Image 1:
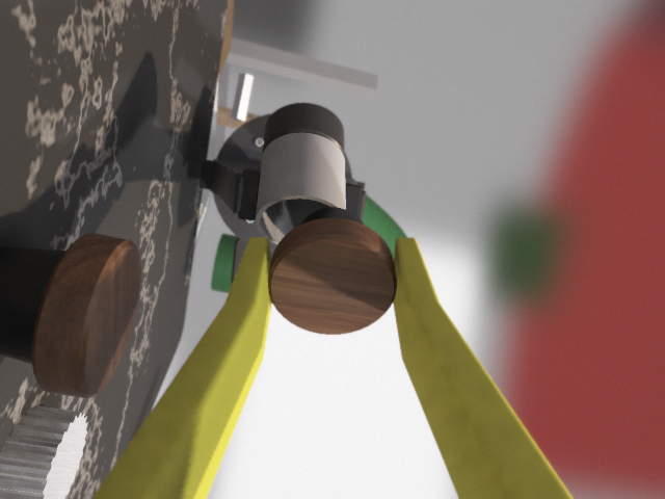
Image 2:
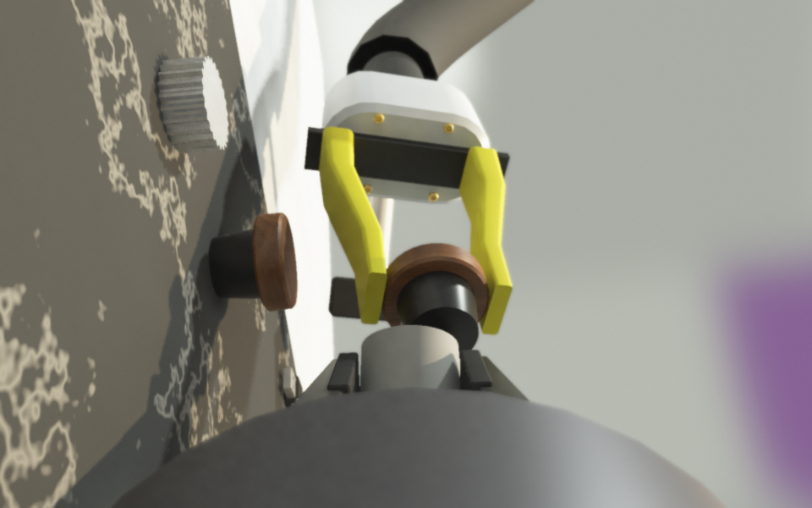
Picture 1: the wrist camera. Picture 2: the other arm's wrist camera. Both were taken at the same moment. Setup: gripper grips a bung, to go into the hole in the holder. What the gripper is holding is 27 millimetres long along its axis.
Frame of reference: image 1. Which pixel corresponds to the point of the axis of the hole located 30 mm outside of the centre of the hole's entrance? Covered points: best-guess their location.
(298, 307)
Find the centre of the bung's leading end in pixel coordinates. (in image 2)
(442, 336)
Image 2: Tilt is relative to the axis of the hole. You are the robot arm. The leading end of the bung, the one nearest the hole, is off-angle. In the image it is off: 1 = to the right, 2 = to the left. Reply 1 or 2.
1
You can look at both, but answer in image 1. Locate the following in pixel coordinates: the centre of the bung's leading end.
(332, 237)
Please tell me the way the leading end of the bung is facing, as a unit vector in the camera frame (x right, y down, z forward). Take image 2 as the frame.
[0.08, 0.54, -0.84]
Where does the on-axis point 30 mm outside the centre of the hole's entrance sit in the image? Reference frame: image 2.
(409, 266)
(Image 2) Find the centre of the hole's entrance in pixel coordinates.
(409, 348)
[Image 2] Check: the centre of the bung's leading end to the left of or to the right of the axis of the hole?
Right
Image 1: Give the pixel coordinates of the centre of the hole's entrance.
(301, 224)
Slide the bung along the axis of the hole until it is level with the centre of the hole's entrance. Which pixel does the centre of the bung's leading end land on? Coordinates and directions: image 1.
(332, 226)
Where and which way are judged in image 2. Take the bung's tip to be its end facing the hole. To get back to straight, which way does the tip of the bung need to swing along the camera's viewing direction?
Away from the camera
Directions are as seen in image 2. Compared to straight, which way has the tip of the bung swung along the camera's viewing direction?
Toward the camera
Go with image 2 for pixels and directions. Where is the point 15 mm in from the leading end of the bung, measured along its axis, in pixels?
(436, 306)
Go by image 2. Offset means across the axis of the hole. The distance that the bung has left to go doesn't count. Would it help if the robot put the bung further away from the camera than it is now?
No
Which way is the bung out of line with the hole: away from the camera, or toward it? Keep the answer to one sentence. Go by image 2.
It is out of line away from the camera.
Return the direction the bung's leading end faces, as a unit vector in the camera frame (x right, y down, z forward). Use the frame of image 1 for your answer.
[0.00, -0.57, 0.82]
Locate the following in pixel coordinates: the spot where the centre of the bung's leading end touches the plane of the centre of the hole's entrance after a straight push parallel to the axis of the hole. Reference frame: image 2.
(443, 349)
